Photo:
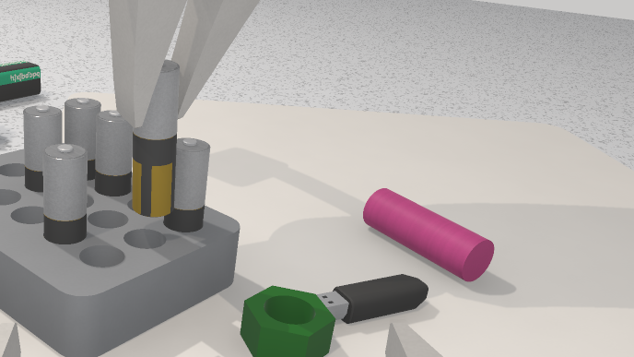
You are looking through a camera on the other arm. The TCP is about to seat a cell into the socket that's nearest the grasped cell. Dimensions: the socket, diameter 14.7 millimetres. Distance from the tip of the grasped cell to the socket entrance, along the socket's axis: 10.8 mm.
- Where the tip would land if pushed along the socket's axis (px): (151, 235)
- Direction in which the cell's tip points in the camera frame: [-0.05, 0.87, 0.49]
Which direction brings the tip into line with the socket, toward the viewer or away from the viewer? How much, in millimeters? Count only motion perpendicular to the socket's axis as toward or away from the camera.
2.6 mm toward
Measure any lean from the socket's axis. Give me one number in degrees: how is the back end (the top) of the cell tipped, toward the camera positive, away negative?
+4°
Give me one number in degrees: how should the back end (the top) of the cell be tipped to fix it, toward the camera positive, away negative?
-4°
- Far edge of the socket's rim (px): (145, 229)
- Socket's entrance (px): (145, 238)
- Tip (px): (153, 207)
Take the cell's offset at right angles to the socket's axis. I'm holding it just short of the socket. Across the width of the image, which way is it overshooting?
To the right.
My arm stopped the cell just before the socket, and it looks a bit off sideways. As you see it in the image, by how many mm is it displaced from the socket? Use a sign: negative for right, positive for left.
-2.2 mm
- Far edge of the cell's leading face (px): (153, 197)
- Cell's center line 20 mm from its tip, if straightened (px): (156, 152)
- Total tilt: 4°
